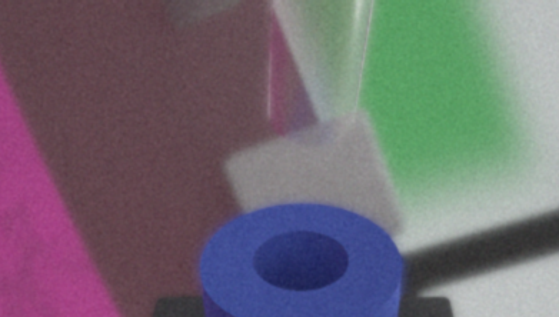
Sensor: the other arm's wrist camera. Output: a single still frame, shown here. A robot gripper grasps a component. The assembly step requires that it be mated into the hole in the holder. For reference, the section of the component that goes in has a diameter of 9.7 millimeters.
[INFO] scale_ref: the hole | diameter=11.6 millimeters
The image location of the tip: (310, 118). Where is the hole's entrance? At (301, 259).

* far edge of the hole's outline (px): (301, 230)
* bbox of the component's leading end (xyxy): [271, 93, 350, 146]
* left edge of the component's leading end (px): (271, 117)
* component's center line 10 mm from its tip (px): (317, 47)
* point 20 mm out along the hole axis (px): (300, 110)
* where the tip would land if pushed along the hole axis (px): (310, 240)
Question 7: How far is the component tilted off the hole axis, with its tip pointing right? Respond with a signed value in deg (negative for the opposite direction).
-4
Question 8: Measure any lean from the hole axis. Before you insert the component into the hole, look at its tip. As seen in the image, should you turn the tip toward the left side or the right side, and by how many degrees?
The right side, 4 degrees
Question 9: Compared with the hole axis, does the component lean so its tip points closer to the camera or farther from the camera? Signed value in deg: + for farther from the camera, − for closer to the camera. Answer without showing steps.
15
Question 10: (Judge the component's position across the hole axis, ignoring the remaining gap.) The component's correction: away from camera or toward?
Toward the camera.
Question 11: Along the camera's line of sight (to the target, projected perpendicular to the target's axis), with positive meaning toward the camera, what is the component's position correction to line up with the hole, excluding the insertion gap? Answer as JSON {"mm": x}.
{"mm": 4}
